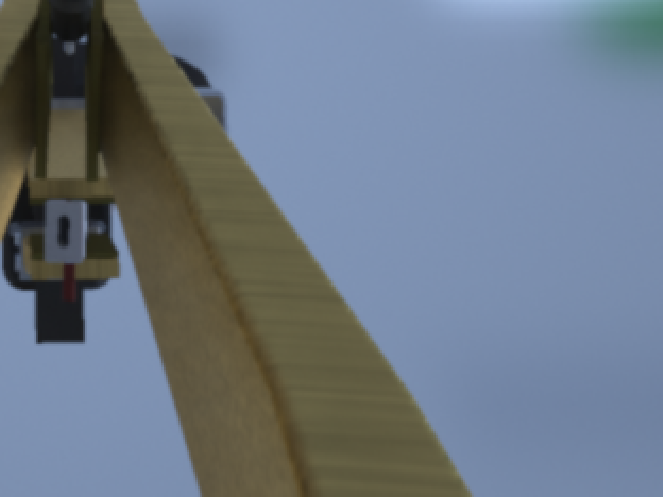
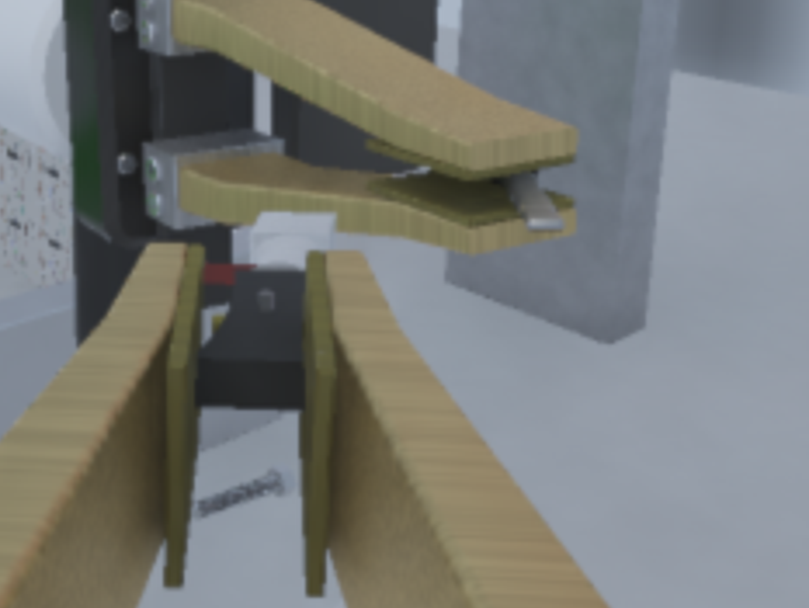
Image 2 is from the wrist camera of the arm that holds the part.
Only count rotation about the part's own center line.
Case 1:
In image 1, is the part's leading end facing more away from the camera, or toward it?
Toward

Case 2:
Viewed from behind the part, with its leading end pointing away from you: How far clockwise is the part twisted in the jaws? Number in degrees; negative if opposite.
-3

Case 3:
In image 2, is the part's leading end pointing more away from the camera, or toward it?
Away

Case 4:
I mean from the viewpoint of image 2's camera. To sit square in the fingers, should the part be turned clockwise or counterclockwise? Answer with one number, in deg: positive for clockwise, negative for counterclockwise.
3

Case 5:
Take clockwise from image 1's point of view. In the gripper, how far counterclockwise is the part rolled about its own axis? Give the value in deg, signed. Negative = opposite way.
-3
